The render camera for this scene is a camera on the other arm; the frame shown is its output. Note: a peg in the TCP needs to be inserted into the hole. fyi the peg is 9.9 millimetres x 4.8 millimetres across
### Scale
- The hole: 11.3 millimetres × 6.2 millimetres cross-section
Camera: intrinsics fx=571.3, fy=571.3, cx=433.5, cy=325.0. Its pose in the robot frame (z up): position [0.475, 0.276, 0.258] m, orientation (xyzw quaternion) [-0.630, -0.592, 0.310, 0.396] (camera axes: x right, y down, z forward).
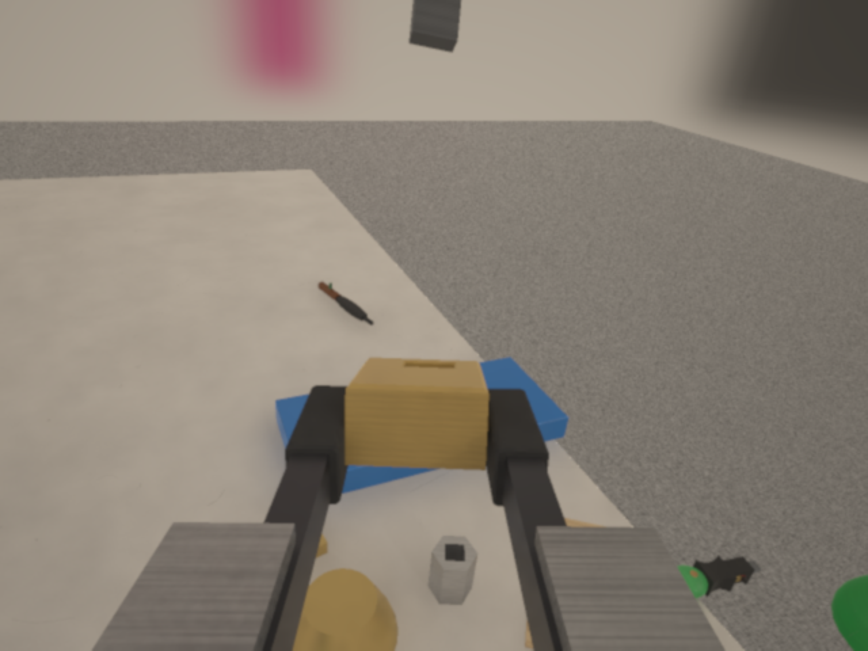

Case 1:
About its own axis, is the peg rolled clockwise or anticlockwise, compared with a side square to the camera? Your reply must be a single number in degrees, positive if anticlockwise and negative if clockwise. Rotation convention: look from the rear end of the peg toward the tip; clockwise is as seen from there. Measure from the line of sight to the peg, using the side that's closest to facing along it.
9

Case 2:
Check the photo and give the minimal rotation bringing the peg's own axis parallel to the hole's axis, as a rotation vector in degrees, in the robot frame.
[5, 12, 2]

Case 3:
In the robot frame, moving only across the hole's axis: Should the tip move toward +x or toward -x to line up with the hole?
+x

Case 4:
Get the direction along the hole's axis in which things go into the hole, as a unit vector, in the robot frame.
[0.38, 0.00, -0.92]

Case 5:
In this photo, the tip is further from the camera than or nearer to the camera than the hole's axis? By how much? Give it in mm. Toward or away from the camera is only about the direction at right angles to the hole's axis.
further, 3 mm

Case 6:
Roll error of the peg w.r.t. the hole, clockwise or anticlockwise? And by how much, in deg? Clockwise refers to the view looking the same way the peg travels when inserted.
anticlockwise, 13°

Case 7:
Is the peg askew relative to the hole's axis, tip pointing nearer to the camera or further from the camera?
nearer

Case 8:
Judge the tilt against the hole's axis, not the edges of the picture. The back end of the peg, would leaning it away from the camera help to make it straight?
No

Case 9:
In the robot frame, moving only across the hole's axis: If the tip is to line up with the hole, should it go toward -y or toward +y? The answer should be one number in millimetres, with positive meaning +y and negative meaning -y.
1
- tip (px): (432,42)
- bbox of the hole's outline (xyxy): [403, 361, 454, 368]
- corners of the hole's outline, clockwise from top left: (405,361), (454,362), (454,368), (403,366)
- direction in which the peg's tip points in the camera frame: [-0.09, 0.99, -0.08]
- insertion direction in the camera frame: [-0.03, 0.99, 0.13]
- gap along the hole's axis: 70 mm
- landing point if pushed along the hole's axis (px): (423,362)
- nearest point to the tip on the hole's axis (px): (439,37)
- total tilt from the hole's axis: 13°
